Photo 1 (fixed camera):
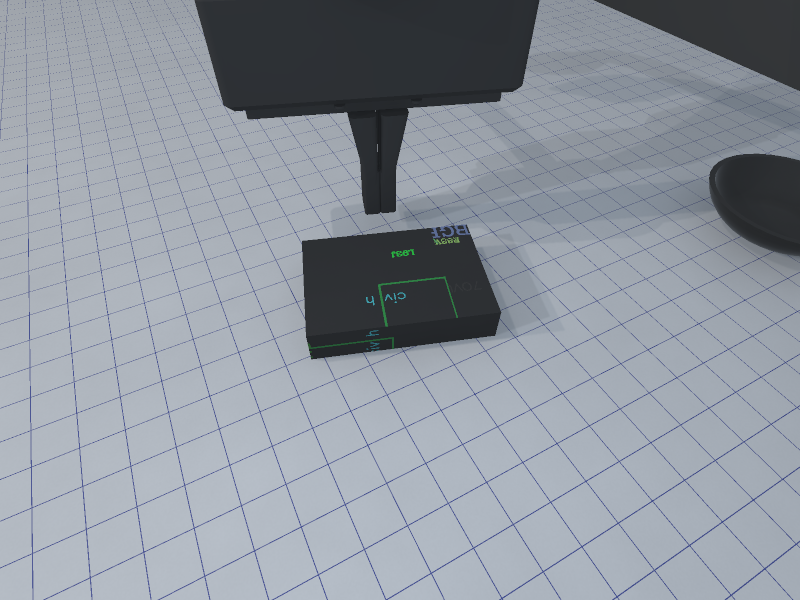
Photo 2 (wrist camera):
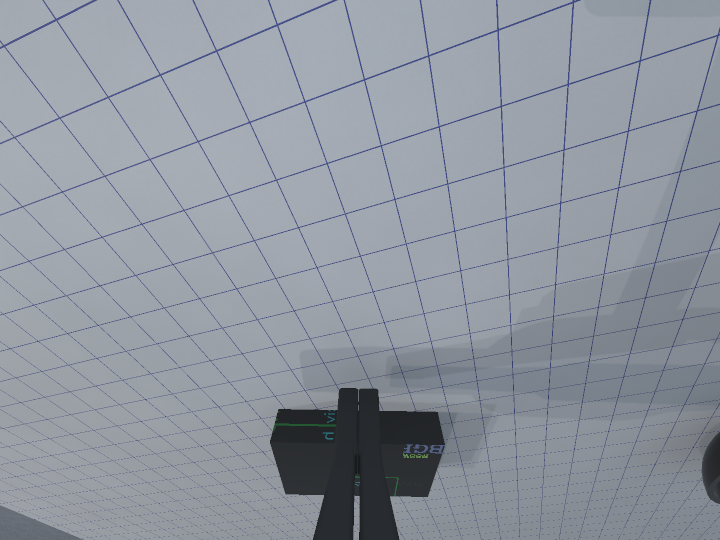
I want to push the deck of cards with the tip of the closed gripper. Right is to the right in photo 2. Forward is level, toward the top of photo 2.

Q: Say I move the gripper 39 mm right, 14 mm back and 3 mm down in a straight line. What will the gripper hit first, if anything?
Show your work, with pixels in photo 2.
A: Path of the gripper's tip: [358, 398] to [441, 412]
Height above the table: 12 mm to 9 mm
Nothing is in the way.
Answer: Nothing
